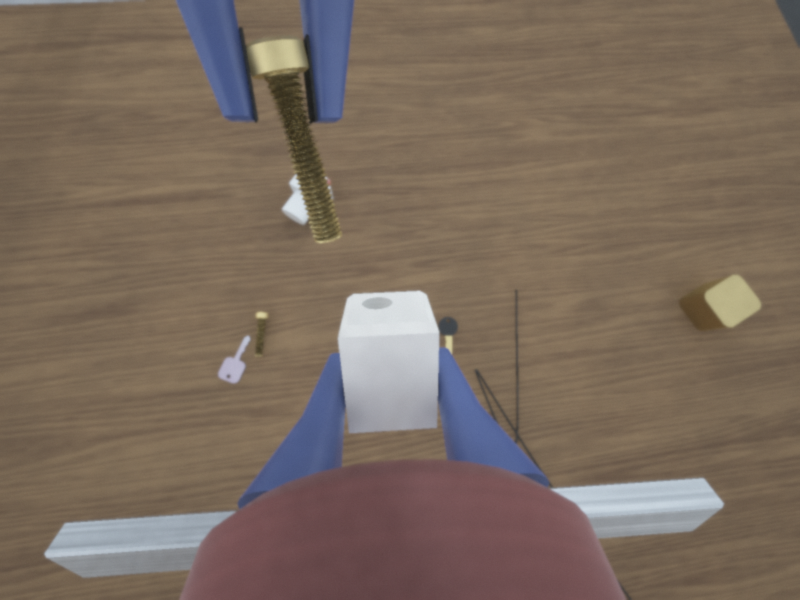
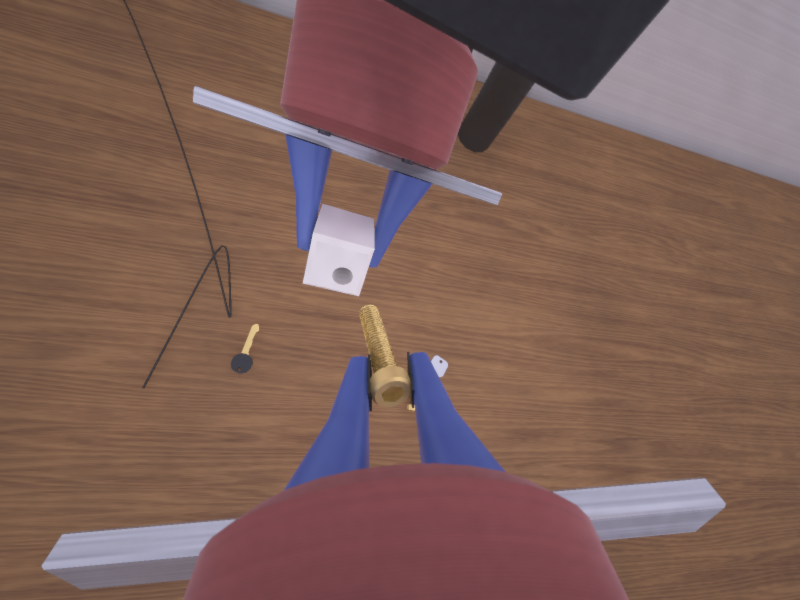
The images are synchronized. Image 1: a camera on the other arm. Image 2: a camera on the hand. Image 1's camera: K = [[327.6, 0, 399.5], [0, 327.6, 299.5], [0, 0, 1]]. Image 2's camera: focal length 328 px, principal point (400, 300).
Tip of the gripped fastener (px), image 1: (328, 238)
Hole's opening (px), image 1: (377, 302)
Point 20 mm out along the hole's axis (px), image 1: (373, 236)
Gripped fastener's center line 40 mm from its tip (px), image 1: (278, 62)
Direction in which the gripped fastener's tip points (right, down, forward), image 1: [0.16, 0.85, 0.50]
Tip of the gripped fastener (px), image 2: (368, 312)
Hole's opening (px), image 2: (342, 276)
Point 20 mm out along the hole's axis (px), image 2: (339, 303)
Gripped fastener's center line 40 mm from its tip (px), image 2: (390, 385)
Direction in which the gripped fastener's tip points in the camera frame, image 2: [-0.24, -0.53, 0.82]
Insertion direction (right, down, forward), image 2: [-0.07, -0.60, 0.80]
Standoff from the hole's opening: 0.0197 m
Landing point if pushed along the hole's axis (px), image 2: (369, 285)
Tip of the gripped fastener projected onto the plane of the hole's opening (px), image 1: (336, 303)
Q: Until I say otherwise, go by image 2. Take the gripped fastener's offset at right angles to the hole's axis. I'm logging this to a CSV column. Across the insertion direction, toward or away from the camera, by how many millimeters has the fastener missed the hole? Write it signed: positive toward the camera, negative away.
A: -3.6
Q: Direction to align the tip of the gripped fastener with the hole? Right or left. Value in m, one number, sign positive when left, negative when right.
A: 0.0119
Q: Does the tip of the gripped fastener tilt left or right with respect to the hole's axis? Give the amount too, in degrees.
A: Left, 9°
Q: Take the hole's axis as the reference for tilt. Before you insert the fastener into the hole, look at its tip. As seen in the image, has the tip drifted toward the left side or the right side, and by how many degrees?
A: The left side, 9 degrees
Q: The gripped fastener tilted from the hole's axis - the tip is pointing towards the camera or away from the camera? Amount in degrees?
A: Away, 5°
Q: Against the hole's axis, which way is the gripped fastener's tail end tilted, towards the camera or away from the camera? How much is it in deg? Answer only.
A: Towards, 5°
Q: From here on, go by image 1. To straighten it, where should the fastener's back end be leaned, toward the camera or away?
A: It should be leaned away from the camera.
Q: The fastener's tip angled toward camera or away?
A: away
